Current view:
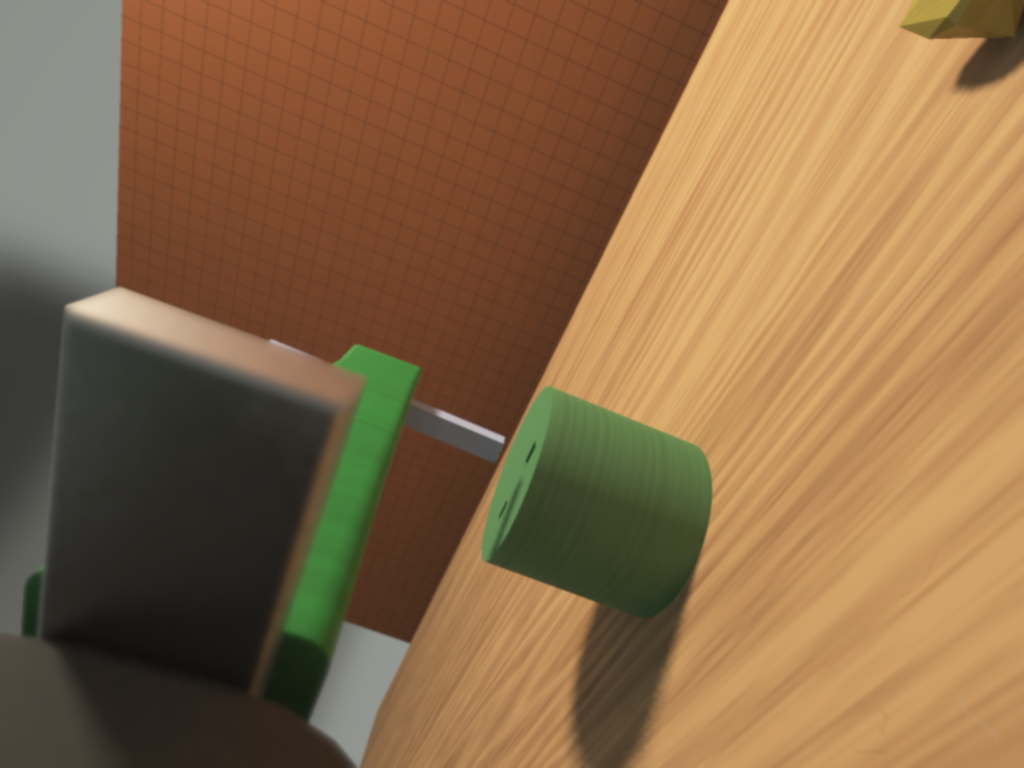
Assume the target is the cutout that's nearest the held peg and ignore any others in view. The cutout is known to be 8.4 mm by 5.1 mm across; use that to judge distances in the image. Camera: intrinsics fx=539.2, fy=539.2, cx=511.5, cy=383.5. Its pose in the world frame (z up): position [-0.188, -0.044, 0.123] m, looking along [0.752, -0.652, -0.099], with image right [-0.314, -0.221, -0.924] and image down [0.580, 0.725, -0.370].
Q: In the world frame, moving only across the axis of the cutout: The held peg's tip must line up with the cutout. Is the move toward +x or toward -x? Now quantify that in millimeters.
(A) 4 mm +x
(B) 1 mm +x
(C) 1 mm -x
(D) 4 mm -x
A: C
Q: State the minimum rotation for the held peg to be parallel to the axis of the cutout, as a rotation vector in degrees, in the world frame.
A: [-2, -1, 0]
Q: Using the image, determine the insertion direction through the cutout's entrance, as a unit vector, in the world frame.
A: [0.00, 0.00, -1.00]
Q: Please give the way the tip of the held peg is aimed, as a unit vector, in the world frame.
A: [-0.01, 0.04, -1.00]
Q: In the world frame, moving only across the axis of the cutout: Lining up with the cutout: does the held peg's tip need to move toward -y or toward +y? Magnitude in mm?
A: -y, 2 mm
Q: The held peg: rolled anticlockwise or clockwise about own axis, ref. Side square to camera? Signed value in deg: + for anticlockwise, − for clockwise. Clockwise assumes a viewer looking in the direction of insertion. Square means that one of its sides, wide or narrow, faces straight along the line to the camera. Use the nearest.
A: -29
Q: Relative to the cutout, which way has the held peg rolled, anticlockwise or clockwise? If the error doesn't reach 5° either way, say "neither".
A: neither
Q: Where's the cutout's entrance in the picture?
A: [530, 454]
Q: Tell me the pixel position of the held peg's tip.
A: [500, 450]
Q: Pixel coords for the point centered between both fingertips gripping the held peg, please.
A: [378, 387]
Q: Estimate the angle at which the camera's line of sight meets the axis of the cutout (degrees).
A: 80°
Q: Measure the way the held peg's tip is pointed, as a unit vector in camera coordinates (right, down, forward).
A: [0.92, 0.39, 0.07]
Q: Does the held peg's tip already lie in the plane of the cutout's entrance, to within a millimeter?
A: No
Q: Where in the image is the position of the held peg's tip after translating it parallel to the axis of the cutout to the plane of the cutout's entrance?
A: [527, 460]
